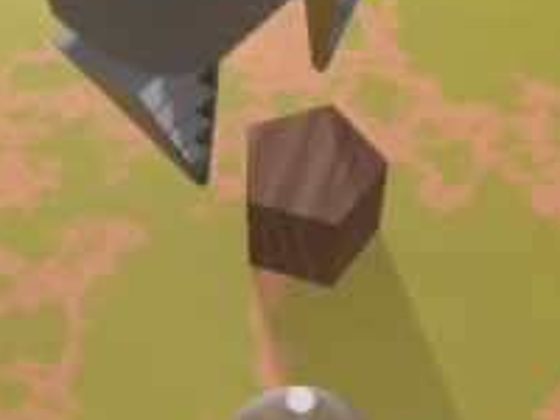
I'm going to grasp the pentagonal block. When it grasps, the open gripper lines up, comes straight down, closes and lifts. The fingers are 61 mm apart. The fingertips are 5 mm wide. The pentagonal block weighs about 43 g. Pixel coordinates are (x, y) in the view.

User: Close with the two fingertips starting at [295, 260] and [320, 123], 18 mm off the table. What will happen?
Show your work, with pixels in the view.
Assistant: Way in: clear.
The fingers overlap it by 24 mm from their tips.
Width at the pads: 48 mm
Once gripped, the pads press on it head-on.
Weight: about 43 g
Center of mass: [308, 196], 1 mm horizontally from the middle of where it's gripped
The pads can hold that.
Answer: It's held firmly, and lifts cleanly.
